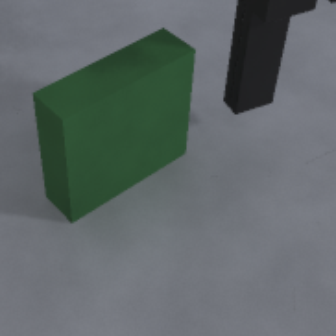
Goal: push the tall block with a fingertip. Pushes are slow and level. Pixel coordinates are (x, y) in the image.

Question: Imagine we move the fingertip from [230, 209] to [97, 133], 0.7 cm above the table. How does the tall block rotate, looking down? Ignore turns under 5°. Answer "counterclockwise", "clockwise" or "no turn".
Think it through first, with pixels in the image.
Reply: In the image, it goes mostly left.
The center of mass is at [117, 126]. Projected to the push's height, it's at [117, 163].
The push's line passes above the center of mass.
Pushing left, above the center of mass, turns it counterclockwise.
Answer: counterclockwise
